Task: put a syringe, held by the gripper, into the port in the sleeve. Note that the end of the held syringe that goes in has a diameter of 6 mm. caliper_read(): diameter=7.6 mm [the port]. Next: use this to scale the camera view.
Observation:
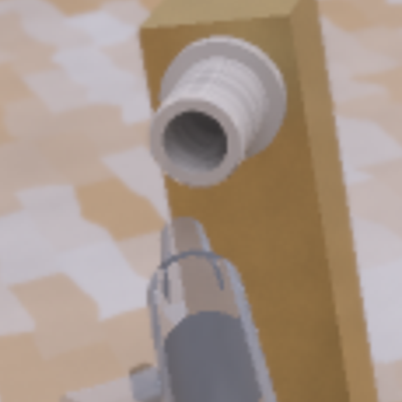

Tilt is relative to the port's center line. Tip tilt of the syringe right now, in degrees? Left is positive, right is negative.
+18°
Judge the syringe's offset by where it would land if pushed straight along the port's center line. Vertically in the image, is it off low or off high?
Low
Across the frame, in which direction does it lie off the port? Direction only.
right
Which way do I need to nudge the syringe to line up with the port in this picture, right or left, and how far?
Left, 3 mm
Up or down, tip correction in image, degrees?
Up 3°
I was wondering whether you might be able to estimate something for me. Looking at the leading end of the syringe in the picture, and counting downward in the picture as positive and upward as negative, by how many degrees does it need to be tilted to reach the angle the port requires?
-3°
